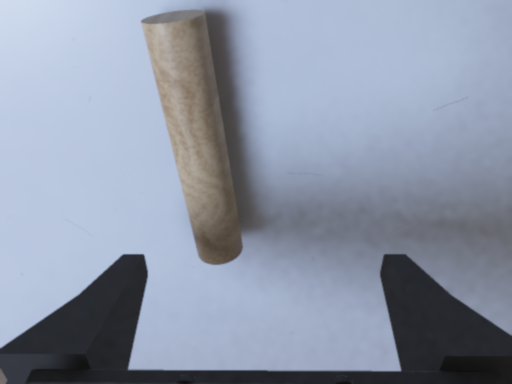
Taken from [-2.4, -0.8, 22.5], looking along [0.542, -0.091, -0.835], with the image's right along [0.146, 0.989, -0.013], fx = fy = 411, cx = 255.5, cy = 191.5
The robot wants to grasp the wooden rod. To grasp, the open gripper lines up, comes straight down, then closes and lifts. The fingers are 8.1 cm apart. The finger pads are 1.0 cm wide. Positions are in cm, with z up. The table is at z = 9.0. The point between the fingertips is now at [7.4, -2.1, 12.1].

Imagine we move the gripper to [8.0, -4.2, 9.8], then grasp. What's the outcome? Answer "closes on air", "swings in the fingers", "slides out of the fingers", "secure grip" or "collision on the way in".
secure grip

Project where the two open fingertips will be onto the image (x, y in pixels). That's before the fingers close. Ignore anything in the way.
[115, 240] and [315, 240]

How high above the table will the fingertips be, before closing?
0.8 cm
